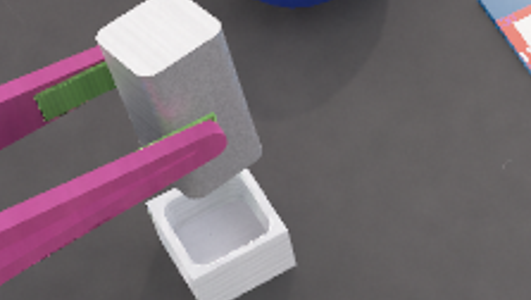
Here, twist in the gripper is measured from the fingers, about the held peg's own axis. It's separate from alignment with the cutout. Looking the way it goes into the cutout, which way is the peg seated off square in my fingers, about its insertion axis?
Counterclockwise
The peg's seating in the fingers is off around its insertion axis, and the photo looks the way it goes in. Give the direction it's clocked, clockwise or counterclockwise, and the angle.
counterclockwise, 11°
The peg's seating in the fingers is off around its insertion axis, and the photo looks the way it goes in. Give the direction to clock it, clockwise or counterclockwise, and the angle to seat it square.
clockwise, 11°
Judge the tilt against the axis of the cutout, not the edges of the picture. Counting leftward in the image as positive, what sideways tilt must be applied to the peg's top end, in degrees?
-2°
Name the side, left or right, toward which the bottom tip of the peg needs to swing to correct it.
left
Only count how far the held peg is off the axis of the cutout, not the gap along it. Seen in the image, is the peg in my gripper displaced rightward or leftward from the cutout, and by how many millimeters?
Rightward, 2.2 mm
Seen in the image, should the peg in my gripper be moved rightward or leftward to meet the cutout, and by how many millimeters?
Leftward, 2.2 mm
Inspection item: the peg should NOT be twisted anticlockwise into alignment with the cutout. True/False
True
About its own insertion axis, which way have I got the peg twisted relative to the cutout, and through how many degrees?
Counterclockwise, through 11 degrees.
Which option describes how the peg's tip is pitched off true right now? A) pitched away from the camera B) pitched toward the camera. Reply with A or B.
B
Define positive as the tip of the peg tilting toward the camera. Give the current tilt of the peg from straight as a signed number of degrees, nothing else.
12
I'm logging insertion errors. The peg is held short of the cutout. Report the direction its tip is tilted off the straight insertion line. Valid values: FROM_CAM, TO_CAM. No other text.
TO_CAM
